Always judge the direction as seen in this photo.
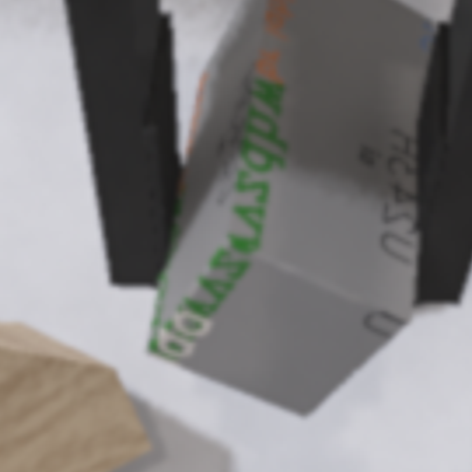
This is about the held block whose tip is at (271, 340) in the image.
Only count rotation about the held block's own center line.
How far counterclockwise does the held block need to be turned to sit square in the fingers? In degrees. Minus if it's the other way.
26
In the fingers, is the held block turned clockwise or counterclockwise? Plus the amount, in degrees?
Clockwise, 26°
